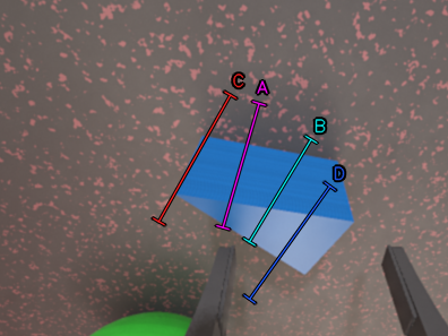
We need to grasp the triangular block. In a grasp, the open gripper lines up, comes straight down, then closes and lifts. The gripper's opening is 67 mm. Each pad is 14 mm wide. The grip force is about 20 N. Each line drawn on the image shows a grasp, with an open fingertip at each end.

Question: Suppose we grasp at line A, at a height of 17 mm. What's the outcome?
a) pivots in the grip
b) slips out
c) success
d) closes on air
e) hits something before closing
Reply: c
